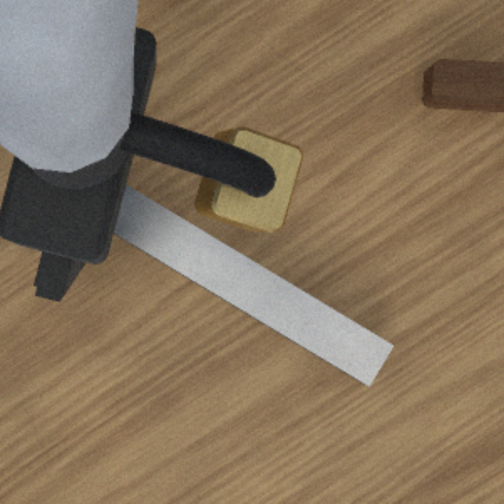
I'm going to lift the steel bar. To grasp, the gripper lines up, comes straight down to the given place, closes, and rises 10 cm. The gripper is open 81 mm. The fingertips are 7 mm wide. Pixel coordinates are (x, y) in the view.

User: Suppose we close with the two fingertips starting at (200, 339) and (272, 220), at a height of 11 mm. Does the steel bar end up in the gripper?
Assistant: Yes
